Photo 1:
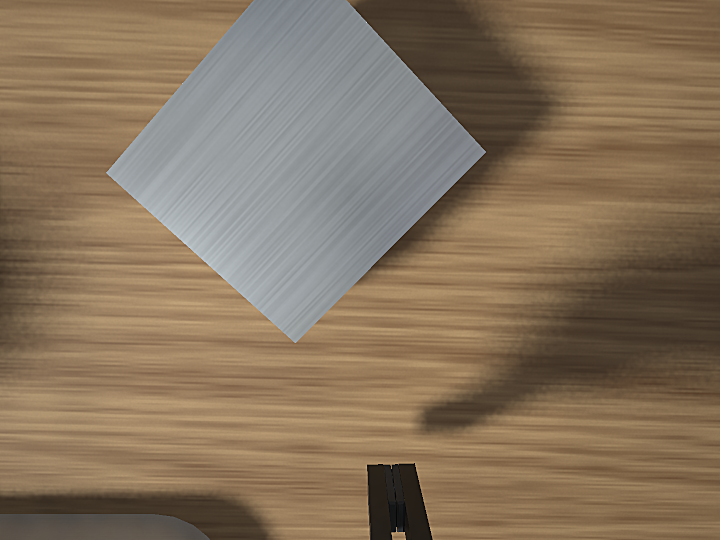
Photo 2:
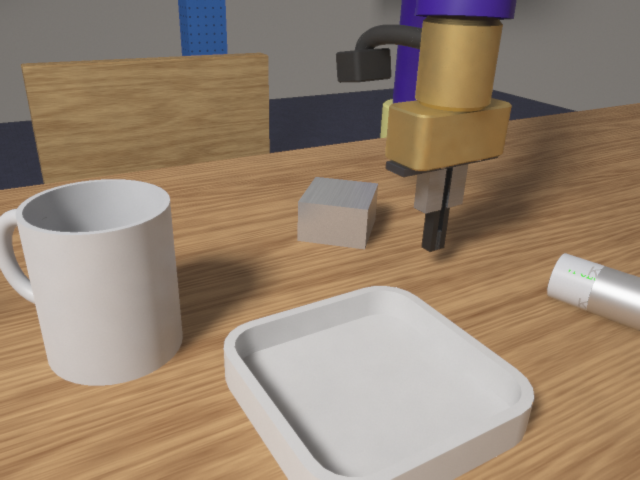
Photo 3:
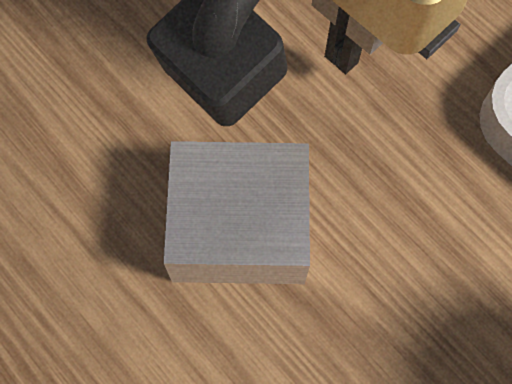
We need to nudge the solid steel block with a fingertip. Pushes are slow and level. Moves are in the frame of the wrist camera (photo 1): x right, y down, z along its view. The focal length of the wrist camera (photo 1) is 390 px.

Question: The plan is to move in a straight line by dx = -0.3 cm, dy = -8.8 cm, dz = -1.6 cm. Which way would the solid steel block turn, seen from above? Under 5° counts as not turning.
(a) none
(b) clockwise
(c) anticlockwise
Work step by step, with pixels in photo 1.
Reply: The push goes from (390, 477) to (384, 183).
In photo 1, it goes mostly up.
The center of mass is at (306, 168).
The push's line passes right of the center of mass.
Pushing up, right of the center of mass, turns it counterclockwise.
Answer: c

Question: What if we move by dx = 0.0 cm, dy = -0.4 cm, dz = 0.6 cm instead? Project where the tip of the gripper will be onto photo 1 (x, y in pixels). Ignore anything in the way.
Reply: (389, 455)
